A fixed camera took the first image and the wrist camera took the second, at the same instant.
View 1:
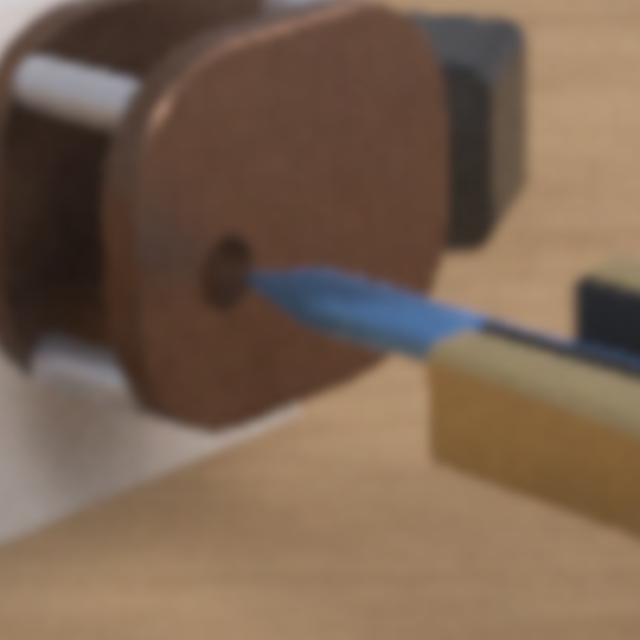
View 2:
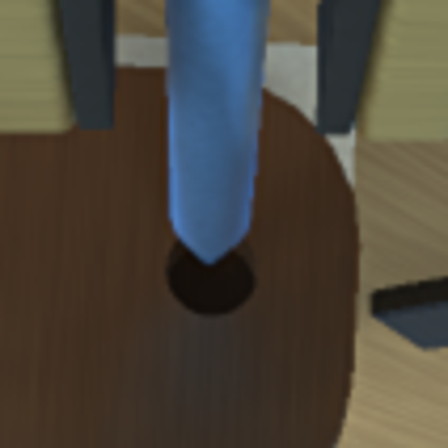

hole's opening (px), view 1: (227, 273)
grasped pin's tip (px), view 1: (247, 278)
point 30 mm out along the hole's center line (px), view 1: (465, 344)
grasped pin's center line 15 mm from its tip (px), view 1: (365, 313)
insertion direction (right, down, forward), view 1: [-0.80, -0.27, 0.53]
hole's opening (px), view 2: (211, 270)
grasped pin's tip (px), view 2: (209, 258)
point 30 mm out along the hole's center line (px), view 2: (218, 93)
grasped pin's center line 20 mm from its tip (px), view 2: (213, 146)
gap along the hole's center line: 2.5 mm
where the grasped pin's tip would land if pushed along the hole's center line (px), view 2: (209, 270)
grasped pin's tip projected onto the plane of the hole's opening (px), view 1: (228, 272)
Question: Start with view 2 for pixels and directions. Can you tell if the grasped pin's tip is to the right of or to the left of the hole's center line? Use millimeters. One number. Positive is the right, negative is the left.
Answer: -0.2
